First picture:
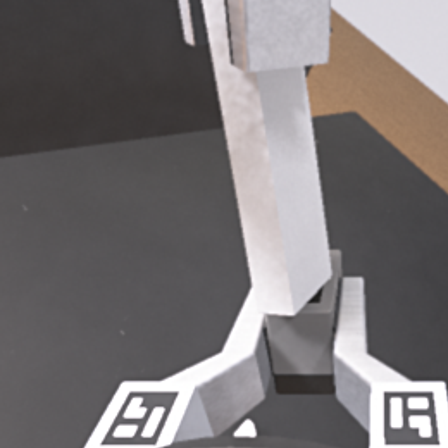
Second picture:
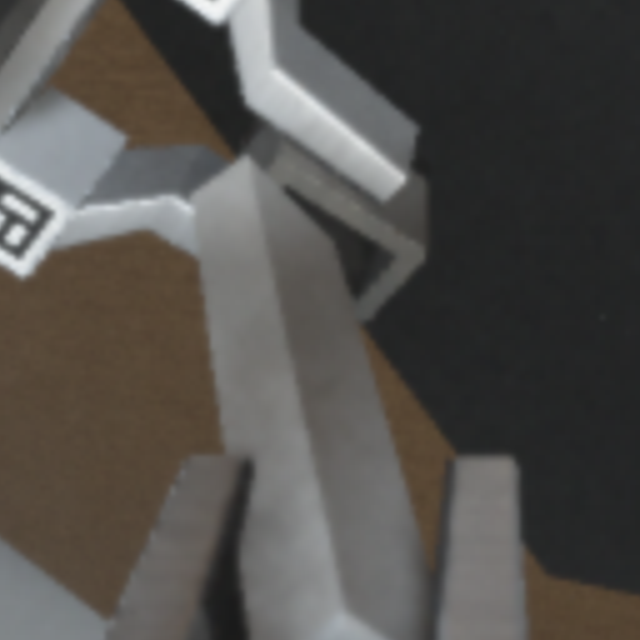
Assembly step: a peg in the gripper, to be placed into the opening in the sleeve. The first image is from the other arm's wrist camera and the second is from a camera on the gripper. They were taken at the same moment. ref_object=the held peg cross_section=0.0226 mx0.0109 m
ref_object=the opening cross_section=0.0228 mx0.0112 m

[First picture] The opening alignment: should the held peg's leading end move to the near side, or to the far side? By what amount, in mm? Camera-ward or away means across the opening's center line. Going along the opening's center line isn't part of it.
Far side, 11.2 mm

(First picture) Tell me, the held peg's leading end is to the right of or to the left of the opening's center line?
Left

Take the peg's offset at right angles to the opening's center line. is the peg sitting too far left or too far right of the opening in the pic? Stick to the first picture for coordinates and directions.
too far left

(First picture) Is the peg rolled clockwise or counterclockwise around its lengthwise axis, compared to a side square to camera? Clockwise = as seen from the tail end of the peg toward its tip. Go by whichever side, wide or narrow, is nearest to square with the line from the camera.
Clockwise

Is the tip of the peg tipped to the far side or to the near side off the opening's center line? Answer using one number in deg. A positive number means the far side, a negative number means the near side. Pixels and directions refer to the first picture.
-13

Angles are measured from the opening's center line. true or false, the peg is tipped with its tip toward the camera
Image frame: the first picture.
true

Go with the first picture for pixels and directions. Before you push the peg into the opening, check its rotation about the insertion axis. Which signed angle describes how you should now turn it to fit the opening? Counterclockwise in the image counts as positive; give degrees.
+18°

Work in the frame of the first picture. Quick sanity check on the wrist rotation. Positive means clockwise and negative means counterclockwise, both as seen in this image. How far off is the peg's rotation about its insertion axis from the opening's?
18°

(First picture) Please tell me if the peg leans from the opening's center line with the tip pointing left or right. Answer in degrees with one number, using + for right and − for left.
3

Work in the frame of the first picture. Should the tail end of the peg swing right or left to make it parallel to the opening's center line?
Right

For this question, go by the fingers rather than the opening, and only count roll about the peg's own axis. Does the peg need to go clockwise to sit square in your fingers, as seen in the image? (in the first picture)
Yes

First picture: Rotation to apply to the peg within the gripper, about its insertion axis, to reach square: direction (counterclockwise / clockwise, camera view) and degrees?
clockwise, 31°
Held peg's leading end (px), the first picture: [297, 295]
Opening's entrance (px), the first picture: [306, 276]
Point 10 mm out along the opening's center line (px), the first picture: [304, 249]
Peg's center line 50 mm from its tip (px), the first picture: [270, 117]
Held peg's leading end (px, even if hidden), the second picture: [263, 216]
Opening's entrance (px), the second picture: [323, 245]
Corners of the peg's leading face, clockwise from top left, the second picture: [198, 192], [245, 158], [325, 238], [280, 270]
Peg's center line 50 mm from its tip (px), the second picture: [311, 432]
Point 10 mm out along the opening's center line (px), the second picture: [318, 279]
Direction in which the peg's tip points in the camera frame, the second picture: [-0.30, -0.53, 0.79]
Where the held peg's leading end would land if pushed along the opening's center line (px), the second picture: [265, 207]
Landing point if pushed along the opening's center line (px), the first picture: [298, 302]
